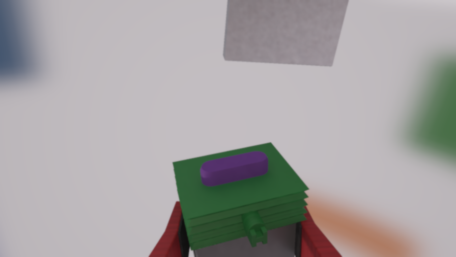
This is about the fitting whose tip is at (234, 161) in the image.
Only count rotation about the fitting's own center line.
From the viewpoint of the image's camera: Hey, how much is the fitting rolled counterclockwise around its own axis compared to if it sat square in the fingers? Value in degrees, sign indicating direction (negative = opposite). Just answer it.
+15
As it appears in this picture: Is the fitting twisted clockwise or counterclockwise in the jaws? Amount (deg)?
Counterclockwise, 15 deg
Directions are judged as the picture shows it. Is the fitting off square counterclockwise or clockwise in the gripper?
Counterclockwise
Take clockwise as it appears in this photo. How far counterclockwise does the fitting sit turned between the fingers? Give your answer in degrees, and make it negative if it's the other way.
+15
